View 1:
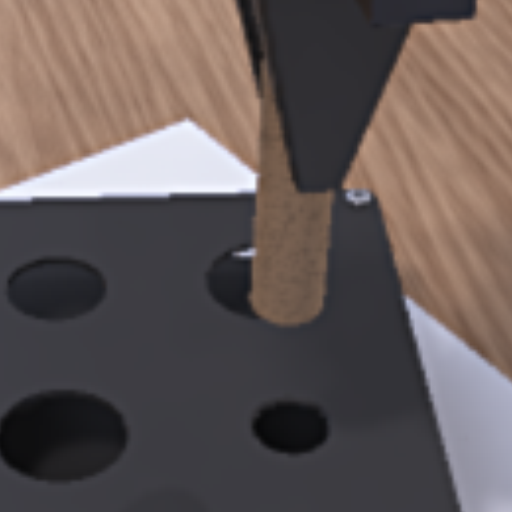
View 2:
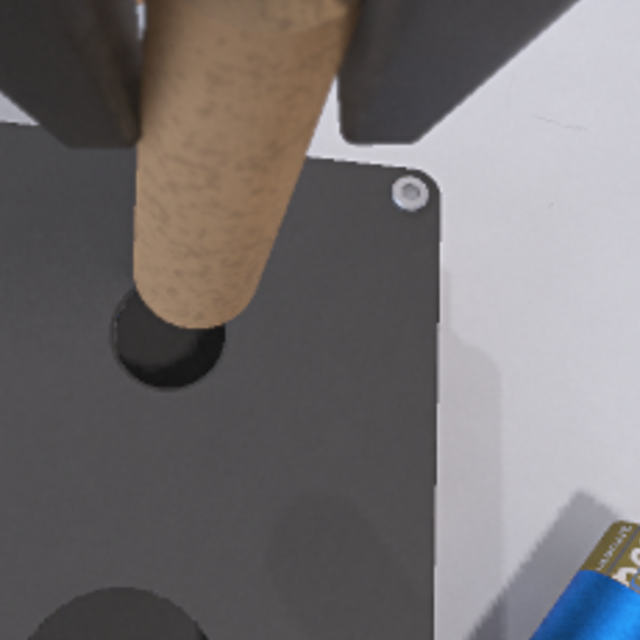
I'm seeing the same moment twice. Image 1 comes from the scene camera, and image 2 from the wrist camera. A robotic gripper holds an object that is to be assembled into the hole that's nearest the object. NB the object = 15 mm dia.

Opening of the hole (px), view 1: (291, 424)
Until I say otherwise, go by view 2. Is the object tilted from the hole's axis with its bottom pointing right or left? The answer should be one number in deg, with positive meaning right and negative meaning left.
-4
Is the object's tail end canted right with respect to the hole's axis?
Yes
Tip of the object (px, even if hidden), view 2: (195, 271)
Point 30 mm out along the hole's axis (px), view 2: (164, 262)
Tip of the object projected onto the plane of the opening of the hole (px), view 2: (195, 358)
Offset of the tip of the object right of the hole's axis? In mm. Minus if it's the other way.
3.8
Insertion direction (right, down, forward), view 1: [-0.05, 0.80, 0.59]
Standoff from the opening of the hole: 38.0 mm
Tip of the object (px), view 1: (286, 306)
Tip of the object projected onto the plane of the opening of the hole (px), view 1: (277, 439)
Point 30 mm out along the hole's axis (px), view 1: (299, 321)
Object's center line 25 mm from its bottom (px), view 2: (212, 189)
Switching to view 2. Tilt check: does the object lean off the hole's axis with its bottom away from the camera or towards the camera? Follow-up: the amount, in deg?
1° away
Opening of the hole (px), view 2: (169, 331)
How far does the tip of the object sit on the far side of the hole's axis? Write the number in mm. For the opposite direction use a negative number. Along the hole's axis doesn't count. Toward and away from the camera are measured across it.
-4.4
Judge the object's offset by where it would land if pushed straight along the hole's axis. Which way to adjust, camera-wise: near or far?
Far.
